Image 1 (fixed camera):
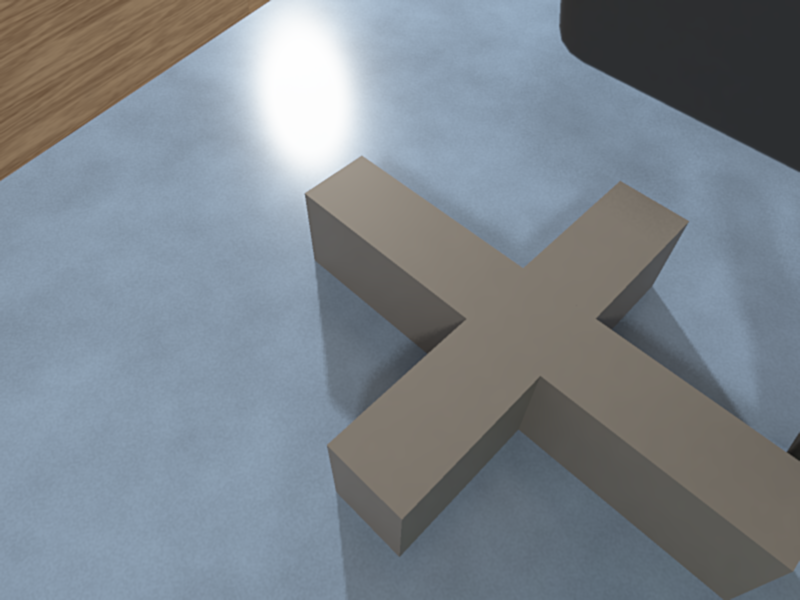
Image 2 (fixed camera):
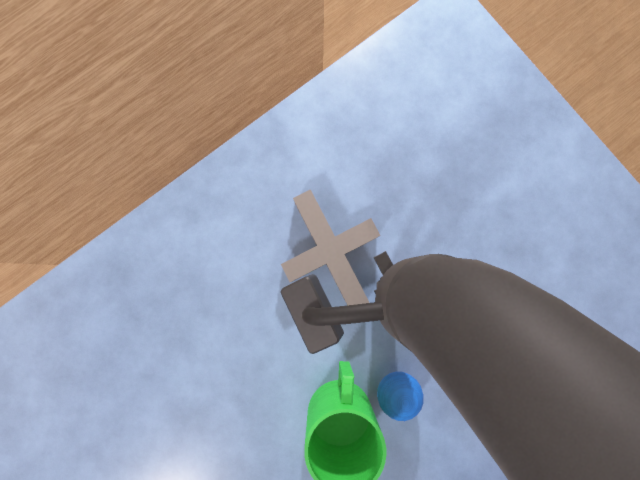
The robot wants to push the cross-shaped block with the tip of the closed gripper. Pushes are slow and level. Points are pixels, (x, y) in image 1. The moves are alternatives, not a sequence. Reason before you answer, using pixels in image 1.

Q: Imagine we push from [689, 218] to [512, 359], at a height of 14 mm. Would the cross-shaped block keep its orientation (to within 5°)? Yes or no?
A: Center of mass: [520, 350]
The line of the push goes through the center of mass.
That leaves almost no lever to turn it.
Answer: Yes

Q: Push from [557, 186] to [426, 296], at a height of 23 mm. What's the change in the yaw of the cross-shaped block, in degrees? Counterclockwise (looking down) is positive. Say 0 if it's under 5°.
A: Center of mass: [520, 350]
Looking along the push, its line passes 29 mm right of the center of mass.
Pushing on the right turns it counterclockwise.
Answer: 22

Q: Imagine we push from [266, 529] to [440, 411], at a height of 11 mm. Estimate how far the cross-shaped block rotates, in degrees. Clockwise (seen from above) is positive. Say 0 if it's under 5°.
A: Center of mass: [520, 350]
The line of the push goes through the center of mass.
That leaves almost no lever to turn it.
Answer: 0

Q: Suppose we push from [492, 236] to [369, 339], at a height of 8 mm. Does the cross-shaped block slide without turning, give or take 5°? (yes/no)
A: Center of mass: [520, 350]
Looking along the push, its line passes 37 mm right of the center of mass.
Pushing on the right turns it counterclockwise.
Answer: no

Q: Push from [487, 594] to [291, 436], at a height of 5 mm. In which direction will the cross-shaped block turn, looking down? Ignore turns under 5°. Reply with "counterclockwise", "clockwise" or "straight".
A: Center of mass: [520, 350]
Looking along the push, its line passes 57 mm left of the center of mass.
Pushing on the left turns it clockwise.
Answer: clockwise
